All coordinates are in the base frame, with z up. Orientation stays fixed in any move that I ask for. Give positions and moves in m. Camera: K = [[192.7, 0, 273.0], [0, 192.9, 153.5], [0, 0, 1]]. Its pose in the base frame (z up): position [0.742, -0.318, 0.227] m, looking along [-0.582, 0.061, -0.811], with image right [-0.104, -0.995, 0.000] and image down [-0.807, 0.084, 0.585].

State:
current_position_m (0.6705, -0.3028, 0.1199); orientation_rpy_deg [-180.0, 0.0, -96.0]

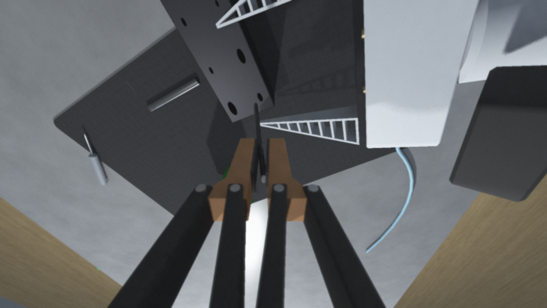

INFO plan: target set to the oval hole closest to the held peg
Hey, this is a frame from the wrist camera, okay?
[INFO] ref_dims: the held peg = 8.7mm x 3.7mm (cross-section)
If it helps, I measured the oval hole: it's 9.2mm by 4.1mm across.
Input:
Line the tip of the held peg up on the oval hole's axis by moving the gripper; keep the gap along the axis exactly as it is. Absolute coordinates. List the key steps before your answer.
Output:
Now at (0.6705, -0.3028, 0.1199)
Move by (-0.0033, -0.0013, 0.0000)
x: 0.6705 - 0.0033 = 0.6672
y: -0.3028 - 0.0013 = -0.3041
z: 0.1199 + 0.0000 = 0.1199
So: (0.6672, -0.3041, 0.1199)
